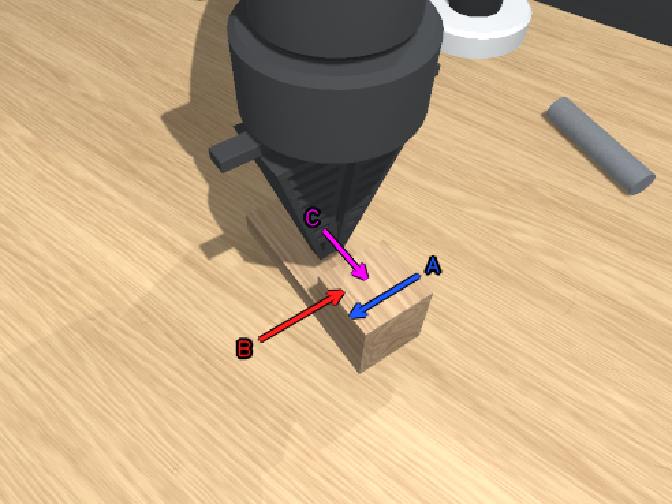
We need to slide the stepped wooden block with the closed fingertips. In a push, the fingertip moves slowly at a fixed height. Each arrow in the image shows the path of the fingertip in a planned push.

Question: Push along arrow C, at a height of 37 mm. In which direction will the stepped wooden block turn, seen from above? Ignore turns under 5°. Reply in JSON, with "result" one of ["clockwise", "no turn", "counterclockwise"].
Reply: {"result": "no turn"}
